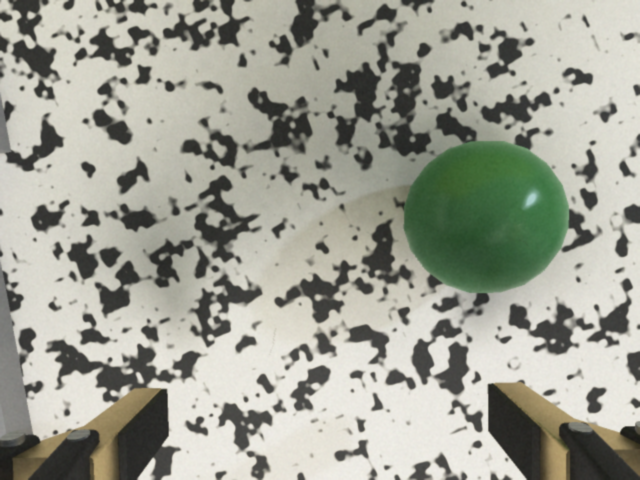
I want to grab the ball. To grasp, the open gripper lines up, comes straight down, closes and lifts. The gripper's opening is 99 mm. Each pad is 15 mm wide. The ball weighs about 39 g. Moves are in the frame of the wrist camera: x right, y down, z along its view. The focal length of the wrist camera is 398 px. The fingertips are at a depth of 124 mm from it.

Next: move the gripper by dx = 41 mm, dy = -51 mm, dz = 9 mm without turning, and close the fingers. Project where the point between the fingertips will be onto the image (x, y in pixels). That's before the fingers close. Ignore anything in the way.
(451, 244)

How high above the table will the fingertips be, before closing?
25 mm

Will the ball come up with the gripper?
Yes.

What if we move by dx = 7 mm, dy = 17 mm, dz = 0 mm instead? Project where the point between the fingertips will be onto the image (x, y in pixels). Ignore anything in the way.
(350, 465)
